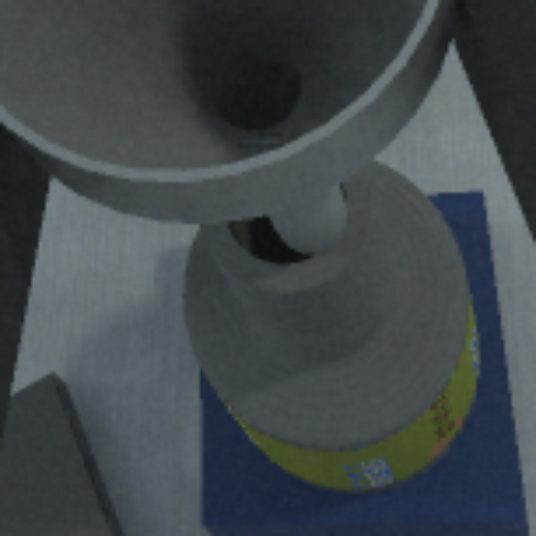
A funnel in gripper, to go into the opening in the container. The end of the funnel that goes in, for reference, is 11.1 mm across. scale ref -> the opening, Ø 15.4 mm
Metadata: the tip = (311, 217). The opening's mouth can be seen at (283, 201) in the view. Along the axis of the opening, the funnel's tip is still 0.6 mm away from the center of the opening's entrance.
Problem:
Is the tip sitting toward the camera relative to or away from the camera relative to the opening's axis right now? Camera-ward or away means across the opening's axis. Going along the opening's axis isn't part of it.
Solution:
toward

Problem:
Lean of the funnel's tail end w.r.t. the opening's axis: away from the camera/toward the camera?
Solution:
toward

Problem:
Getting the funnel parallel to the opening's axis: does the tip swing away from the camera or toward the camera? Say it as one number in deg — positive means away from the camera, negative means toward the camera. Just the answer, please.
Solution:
-2

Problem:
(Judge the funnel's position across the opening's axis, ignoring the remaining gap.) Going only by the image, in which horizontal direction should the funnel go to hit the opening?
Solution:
Leftward

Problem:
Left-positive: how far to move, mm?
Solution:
2.4 mm
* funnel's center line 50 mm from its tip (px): (244, 59)
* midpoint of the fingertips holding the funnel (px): (231, 13)
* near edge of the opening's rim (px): (307, 258)
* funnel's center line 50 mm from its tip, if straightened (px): (239, 40)
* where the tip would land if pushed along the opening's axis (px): (311, 219)
